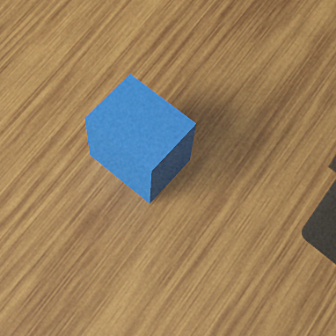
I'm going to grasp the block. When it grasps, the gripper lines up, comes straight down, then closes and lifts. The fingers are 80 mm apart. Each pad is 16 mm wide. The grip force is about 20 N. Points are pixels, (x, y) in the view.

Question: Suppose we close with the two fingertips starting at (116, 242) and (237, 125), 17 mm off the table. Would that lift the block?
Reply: No
